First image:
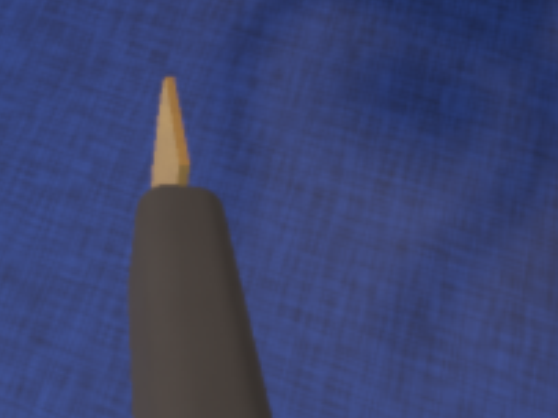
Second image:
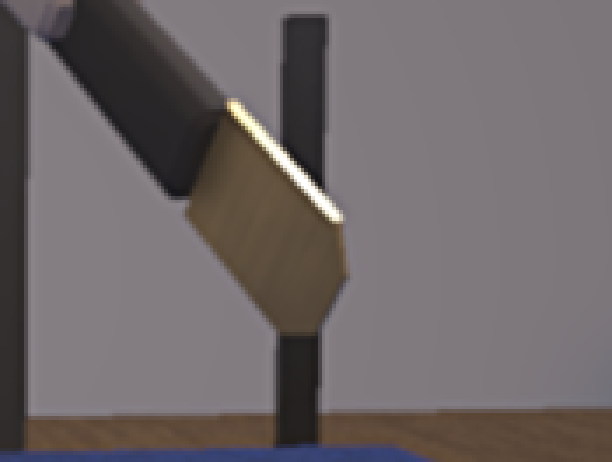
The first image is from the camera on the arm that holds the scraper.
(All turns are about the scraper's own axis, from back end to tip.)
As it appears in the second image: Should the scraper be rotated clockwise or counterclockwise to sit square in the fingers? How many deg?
3° clockwise
